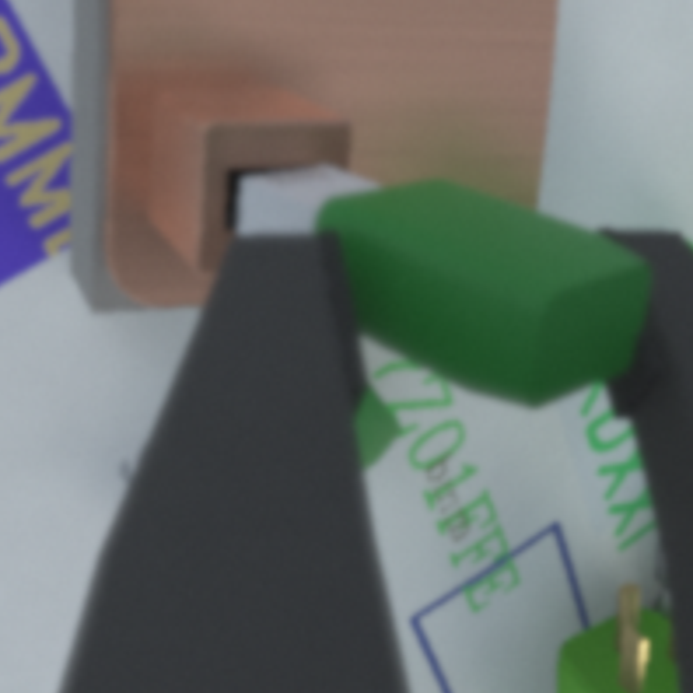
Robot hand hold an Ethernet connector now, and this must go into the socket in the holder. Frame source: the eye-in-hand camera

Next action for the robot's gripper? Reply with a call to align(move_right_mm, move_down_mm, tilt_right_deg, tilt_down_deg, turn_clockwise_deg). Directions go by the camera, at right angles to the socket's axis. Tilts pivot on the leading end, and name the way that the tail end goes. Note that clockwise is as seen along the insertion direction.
align(0.5, 0.5, -18, -1, 1)
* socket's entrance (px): (276, 198)
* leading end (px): (282, 201)
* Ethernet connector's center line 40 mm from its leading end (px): (586, 331)
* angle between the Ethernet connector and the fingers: 41.0 degrees
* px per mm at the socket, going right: 8.5
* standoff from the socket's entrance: 3 mm
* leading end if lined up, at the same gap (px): (286, 205)
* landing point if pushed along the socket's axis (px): (272, 194)
